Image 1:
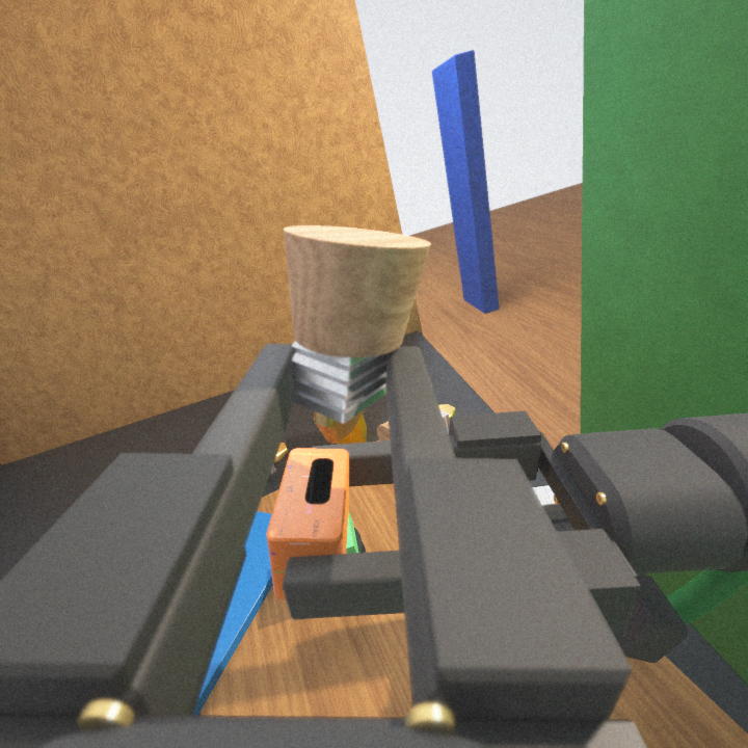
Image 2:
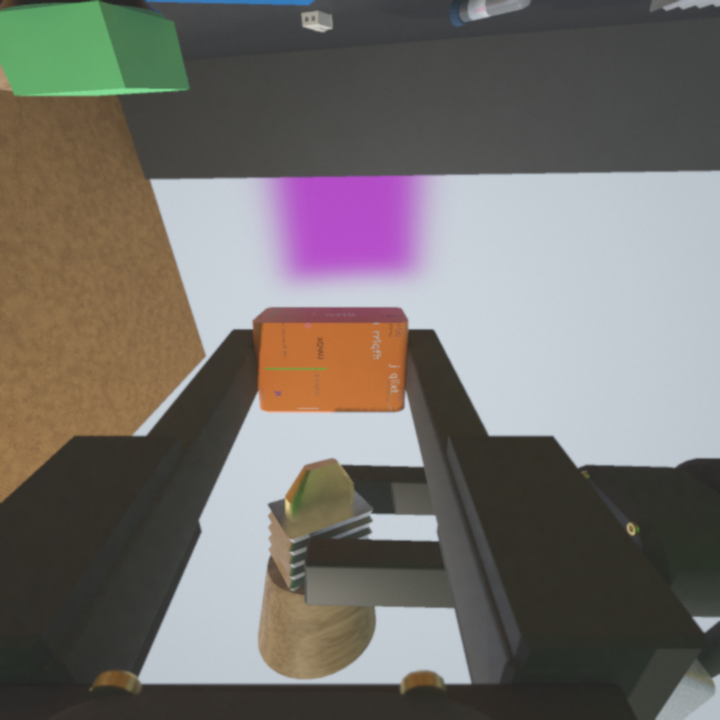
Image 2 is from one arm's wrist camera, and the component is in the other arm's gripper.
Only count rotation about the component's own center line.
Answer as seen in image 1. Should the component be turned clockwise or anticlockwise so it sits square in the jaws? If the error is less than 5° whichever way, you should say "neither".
Anticlockwise
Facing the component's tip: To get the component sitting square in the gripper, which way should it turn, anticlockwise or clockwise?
Clockwise
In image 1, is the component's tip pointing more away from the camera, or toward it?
Away
